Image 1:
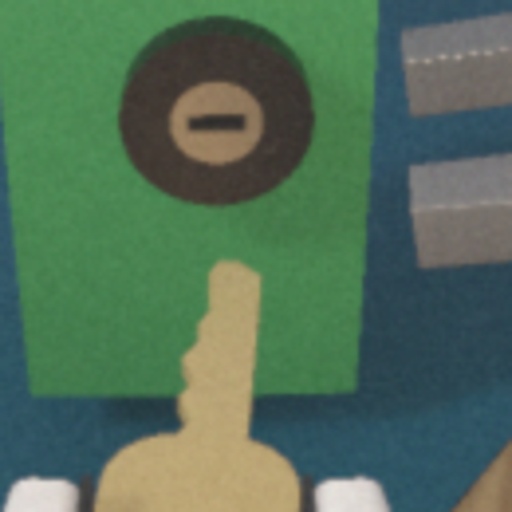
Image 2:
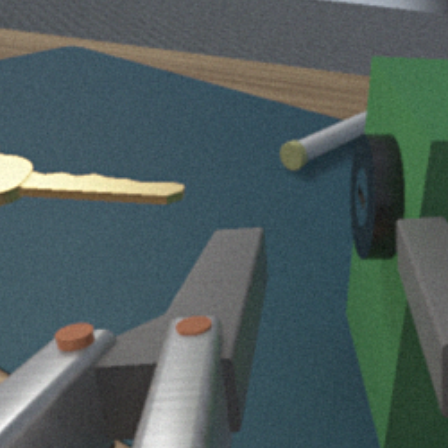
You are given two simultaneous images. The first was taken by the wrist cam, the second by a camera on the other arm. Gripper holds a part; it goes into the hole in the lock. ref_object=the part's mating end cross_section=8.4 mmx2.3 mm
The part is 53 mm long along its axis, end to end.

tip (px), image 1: (228, 269)
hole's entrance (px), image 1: (216, 123)
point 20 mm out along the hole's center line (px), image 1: (218, 190)
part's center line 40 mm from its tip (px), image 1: (201, 486)
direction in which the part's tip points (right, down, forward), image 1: [0.09, -0.34, 0.94]
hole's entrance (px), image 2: (361, 196)
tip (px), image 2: (183, 192)
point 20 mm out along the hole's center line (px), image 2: (279, 196)
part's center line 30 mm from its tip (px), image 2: (46, 184)
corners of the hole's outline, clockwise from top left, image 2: (358, 183), (365, 199), (364, 211), (357, 194)
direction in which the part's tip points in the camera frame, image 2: [0.99, 0.06, 0.12]
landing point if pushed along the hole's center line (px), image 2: (362, 193)
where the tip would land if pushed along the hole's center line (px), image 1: (222, 114)
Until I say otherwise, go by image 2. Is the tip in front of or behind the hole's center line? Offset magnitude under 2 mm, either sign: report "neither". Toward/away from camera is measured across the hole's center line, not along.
neither
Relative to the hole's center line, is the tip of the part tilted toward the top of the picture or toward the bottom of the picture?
down
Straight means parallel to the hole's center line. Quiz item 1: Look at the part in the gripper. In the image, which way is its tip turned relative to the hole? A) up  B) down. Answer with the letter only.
B
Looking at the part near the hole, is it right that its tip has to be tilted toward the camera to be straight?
No
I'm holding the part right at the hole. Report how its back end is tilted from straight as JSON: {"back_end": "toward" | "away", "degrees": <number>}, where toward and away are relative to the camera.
{"back_end": "away", "degrees": 4}
